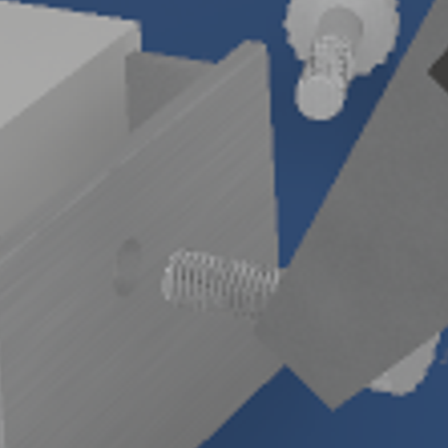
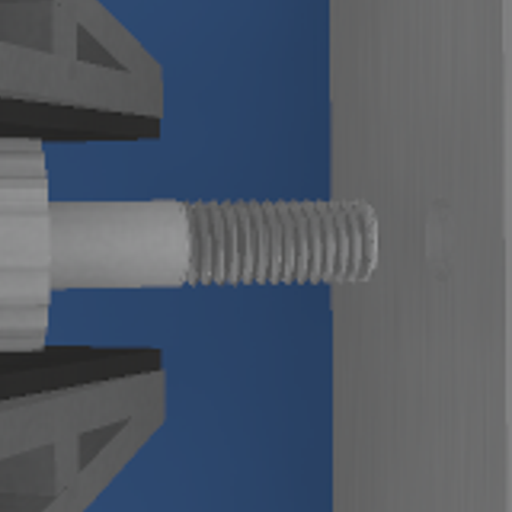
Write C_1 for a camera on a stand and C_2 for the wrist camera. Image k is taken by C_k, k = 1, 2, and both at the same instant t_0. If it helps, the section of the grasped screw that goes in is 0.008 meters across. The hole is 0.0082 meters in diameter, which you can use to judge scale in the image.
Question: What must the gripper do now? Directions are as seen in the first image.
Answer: It's lined up and straight, so slide it straight in.
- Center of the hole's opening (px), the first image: (127, 267)
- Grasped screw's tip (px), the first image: (175, 277)
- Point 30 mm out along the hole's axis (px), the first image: (324, 305)
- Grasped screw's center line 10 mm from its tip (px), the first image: (241, 289)
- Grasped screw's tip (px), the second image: (366, 241)
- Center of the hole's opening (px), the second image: (440, 240)
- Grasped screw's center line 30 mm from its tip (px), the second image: (42, 245)
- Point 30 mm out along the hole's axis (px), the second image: (127, 243)
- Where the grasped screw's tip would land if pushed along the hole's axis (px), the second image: (440, 240)
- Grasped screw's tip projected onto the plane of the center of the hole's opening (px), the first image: (127, 267)
